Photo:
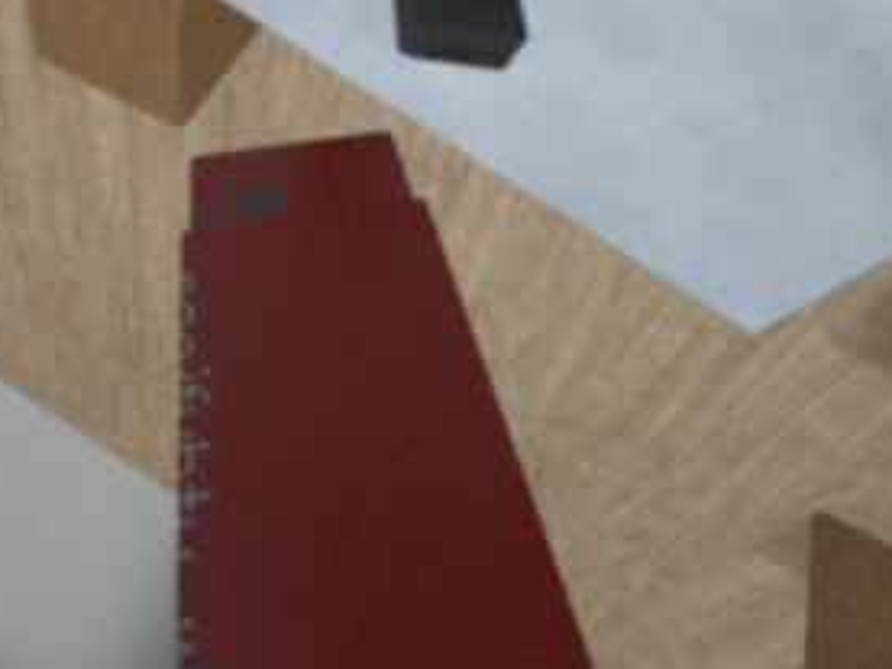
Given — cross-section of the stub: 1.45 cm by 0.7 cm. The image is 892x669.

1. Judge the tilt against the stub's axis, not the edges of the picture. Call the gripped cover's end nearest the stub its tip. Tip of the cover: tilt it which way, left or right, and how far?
9° to the right
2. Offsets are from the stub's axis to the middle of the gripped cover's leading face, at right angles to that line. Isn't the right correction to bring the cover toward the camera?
Yes
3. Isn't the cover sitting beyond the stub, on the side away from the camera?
Yes
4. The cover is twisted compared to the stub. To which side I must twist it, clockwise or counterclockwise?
Clockwise
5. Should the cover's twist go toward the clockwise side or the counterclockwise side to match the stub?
clockwise
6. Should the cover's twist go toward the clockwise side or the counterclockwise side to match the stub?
clockwise
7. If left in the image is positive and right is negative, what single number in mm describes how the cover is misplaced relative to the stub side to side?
+21.1 mm
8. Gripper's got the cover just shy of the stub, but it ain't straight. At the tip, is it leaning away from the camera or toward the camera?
Away
